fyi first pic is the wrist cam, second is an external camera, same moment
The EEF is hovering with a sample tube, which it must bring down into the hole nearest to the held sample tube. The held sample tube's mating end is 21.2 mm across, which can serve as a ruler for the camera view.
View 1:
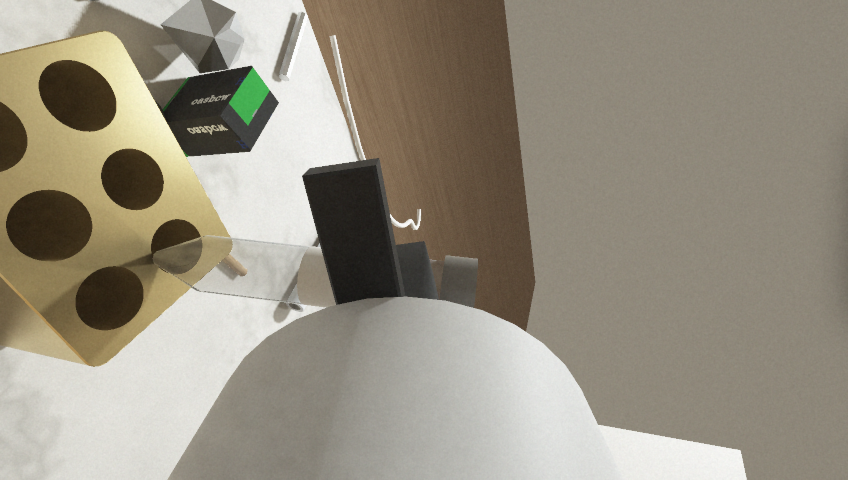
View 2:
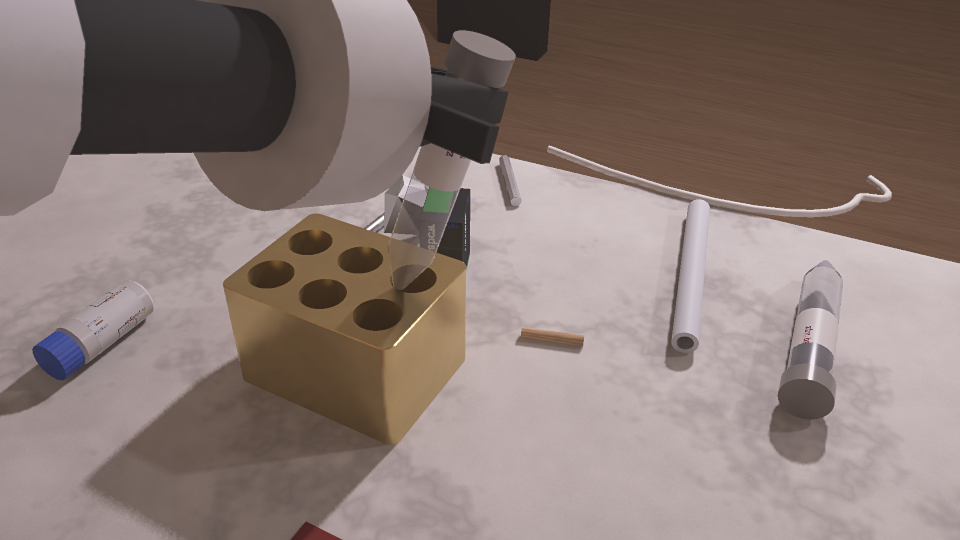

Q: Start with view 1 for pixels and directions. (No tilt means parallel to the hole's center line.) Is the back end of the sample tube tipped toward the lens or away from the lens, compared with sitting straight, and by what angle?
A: Away from the lens, 18°

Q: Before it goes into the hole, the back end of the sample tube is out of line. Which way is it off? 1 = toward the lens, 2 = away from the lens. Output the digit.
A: 2

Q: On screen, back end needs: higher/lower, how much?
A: Higher, 4°

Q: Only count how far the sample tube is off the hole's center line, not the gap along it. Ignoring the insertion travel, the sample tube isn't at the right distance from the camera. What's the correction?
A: Move it farther from the camera.

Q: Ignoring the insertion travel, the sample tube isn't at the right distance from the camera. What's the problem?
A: It's too close to the camera.

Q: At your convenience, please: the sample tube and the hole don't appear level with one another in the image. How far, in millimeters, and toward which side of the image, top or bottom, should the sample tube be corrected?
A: Toward the top, 4.6 mm

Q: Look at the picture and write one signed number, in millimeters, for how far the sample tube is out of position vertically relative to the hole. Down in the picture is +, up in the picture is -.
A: +4.6 mm

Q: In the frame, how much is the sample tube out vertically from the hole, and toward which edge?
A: 4.6 mm, toward the bottom edge
